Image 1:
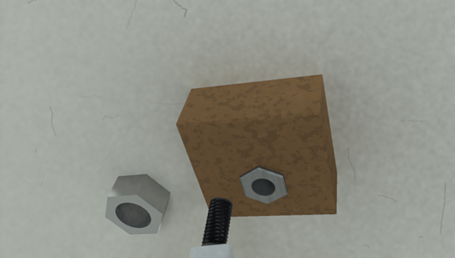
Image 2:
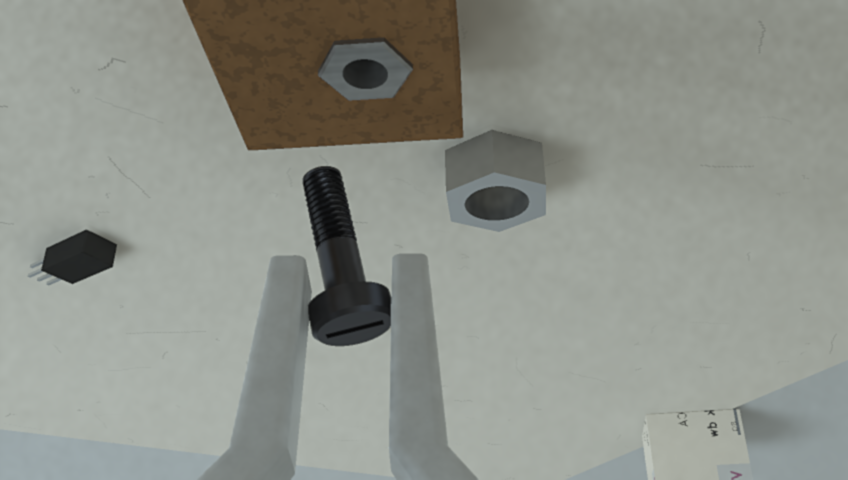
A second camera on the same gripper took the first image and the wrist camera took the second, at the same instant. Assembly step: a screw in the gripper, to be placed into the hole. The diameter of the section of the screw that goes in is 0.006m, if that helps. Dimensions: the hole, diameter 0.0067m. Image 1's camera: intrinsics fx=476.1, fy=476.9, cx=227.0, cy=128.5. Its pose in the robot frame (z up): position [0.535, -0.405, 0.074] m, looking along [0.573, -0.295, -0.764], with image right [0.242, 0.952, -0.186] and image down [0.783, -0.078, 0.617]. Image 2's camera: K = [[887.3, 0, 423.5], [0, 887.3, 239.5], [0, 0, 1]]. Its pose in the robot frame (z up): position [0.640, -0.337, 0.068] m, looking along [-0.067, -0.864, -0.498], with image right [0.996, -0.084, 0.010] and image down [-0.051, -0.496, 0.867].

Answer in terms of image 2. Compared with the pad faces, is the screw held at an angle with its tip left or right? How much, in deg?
Left, 13 deg

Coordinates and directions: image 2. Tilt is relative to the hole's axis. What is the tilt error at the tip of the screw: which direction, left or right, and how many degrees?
Left, 13°

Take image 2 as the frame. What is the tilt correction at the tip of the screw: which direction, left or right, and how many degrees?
Right, 13°

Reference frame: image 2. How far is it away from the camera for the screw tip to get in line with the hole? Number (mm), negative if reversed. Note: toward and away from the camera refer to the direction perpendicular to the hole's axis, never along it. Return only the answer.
-8.8

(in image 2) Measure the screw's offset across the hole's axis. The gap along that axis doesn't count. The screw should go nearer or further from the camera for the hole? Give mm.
Nearer, 8.8 mm.
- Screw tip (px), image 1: (221, 202)
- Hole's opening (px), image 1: (263, 187)
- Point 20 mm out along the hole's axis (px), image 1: (252, 246)
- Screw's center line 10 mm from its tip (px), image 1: (214, 239)
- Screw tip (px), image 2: (321, 176)
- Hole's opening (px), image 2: (365, 74)
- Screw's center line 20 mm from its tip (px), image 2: (347, 296)
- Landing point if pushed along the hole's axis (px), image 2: (325, 110)
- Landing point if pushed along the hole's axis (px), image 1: (230, 169)

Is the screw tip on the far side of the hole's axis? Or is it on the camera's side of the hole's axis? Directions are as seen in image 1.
Camera's side

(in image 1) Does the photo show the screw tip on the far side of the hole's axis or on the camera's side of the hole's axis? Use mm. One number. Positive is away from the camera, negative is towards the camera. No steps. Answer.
-3.9
